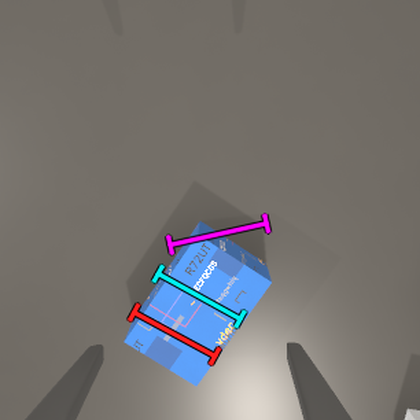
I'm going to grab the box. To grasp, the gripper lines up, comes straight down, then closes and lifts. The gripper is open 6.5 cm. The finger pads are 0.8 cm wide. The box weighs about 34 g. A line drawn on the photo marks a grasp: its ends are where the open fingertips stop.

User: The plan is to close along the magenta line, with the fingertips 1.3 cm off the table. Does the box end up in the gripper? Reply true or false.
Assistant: false
